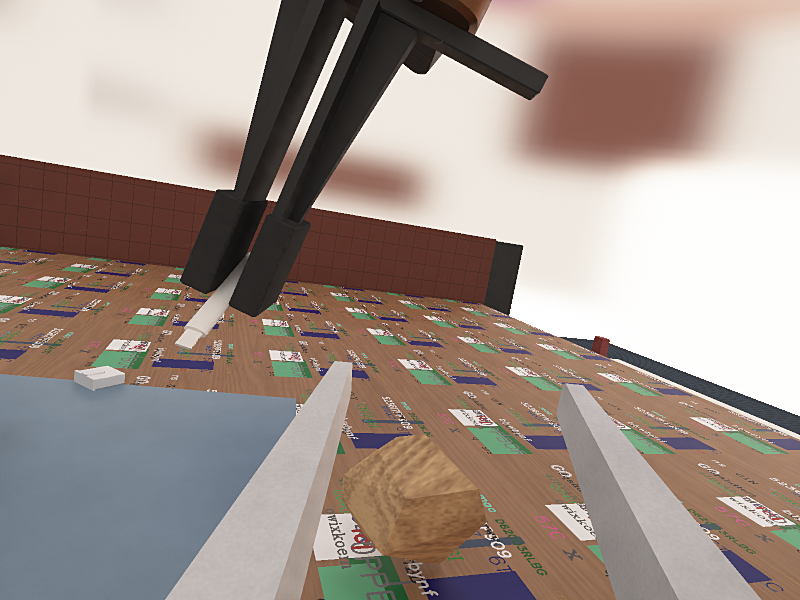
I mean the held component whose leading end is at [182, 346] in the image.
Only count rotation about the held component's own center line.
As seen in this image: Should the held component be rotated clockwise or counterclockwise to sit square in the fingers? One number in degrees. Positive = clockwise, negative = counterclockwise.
9
